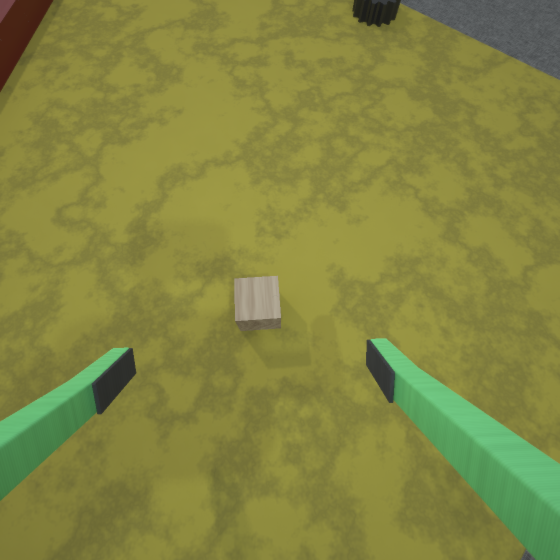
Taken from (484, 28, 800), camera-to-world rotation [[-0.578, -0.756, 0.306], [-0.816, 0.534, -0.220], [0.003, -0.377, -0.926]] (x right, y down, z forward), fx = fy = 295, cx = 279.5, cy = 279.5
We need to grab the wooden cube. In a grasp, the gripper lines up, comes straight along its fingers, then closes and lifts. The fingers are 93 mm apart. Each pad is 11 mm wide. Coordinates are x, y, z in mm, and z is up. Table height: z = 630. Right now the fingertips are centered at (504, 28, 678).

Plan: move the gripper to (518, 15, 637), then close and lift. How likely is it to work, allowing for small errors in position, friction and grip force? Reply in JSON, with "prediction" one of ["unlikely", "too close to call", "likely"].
{"prediction": "too close to call"}

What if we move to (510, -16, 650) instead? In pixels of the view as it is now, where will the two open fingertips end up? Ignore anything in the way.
(230, 308) and (405, 302)

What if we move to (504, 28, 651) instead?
(160, 367) and (350, 360)

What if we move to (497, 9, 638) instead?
(207, 360) and (381, 354)

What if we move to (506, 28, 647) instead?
(161, 365) and (346, 358)

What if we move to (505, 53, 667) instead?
(91, 397) and (313, 388)

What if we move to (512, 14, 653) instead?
(177, 337) and (363, 330)
